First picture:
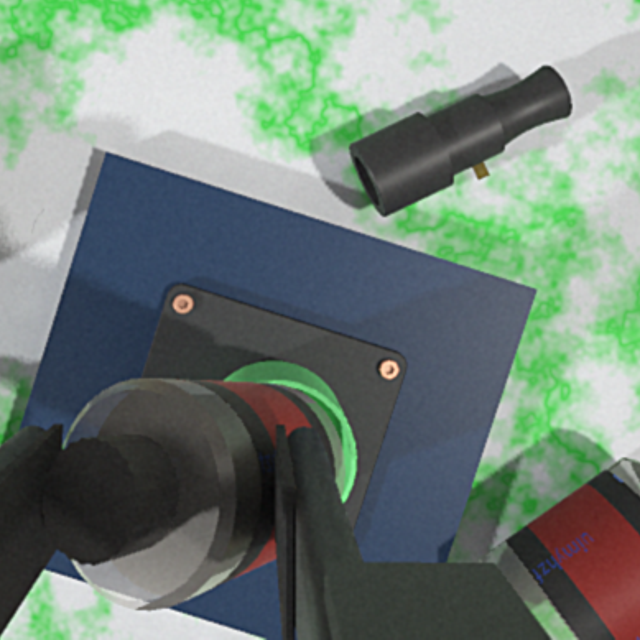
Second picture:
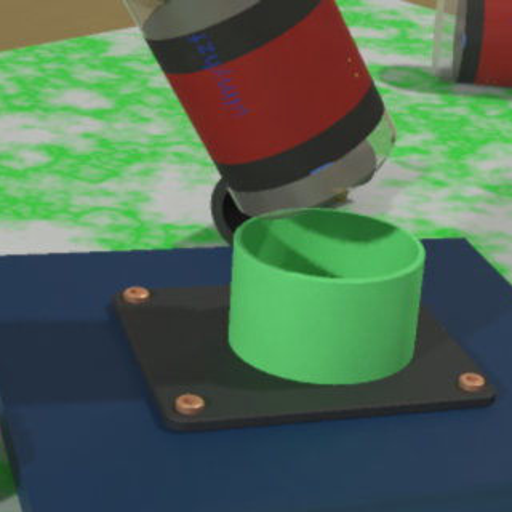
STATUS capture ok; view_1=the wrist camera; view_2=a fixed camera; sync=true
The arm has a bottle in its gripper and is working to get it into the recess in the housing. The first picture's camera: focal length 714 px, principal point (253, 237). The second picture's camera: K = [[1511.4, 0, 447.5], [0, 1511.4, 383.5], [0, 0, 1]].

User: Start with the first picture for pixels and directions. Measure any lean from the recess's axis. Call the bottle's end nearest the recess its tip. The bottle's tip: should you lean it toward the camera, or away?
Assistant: toward
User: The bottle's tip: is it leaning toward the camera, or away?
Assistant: away
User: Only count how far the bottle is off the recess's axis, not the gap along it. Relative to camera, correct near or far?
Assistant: Far
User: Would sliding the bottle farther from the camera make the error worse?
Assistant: No
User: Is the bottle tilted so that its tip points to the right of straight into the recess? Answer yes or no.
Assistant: yes
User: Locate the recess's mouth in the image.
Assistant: (275, 460)
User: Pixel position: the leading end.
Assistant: (272, 464)
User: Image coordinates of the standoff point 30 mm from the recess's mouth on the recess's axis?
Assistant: (279, 506)
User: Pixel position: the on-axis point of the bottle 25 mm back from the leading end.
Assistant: (222, 474)
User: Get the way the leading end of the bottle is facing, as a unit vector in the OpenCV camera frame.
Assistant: [0.45, 0.19, 0.87]
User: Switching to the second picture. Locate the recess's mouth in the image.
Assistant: (330, 242)
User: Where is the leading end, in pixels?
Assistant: (320, 173)
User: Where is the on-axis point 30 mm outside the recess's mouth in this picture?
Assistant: (341, 114)
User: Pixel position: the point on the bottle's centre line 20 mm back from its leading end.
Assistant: (280, 96)
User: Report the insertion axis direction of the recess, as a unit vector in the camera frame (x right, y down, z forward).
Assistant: [-0.12, 0.88, 0.45]
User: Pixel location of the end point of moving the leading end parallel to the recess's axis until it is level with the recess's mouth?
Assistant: (314, 236)
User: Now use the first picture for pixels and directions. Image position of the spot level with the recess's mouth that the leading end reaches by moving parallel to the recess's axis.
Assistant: (271, 444)
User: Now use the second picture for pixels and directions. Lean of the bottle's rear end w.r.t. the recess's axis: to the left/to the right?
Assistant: Left
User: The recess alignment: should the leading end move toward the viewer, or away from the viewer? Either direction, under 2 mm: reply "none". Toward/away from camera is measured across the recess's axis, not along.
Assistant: Toward
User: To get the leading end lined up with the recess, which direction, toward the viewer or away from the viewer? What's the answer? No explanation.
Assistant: Toward
